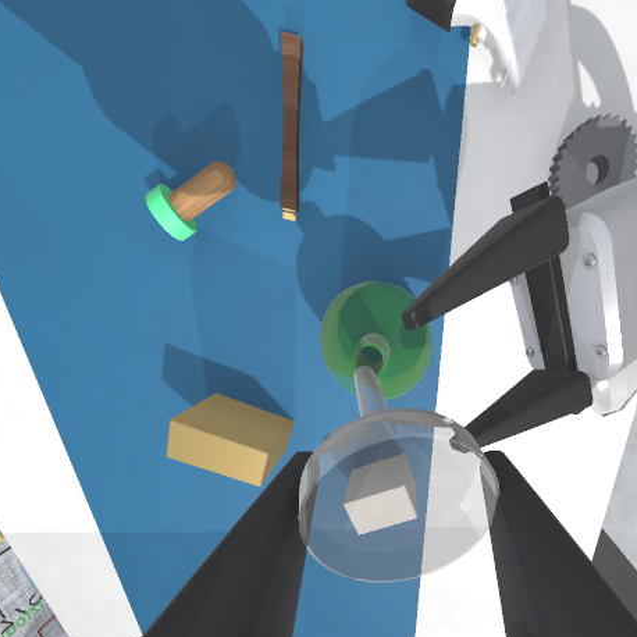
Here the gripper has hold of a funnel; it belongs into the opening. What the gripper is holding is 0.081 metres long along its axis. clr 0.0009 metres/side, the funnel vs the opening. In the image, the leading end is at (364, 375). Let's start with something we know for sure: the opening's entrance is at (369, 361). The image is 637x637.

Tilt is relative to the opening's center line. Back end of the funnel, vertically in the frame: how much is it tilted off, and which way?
11°, down

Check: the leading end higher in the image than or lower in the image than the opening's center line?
Lower

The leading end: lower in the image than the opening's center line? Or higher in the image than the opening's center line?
Lower

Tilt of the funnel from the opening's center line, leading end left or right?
Left

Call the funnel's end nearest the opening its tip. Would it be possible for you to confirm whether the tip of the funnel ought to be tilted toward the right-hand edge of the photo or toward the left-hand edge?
It ought to be tilted toward the right-hand edge.

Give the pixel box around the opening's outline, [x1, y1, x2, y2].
[355, 346, 383, 375]

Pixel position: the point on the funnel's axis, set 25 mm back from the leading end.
(372, 405)

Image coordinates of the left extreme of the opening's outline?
(355, 361)

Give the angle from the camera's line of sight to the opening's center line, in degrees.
11

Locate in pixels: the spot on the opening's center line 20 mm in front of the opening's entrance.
(364, 370)

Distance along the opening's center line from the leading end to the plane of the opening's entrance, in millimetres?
Can't tell exactly from nearly end-on: roughly 5 to 23 mm. A look from the side would help.

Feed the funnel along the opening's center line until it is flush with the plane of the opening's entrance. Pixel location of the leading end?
(367, 368)
